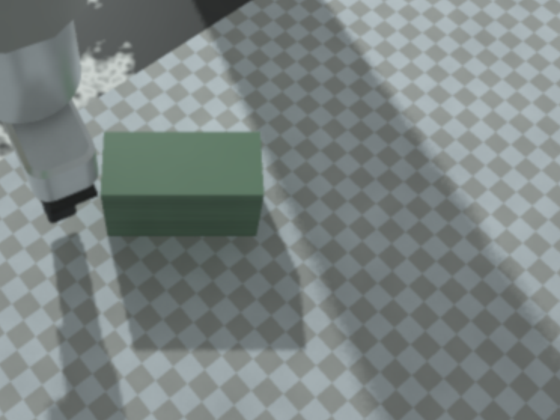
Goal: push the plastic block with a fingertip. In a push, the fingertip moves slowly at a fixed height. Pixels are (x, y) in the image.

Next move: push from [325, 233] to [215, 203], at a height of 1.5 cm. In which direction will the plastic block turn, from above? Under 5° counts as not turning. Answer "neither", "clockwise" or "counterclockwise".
neither
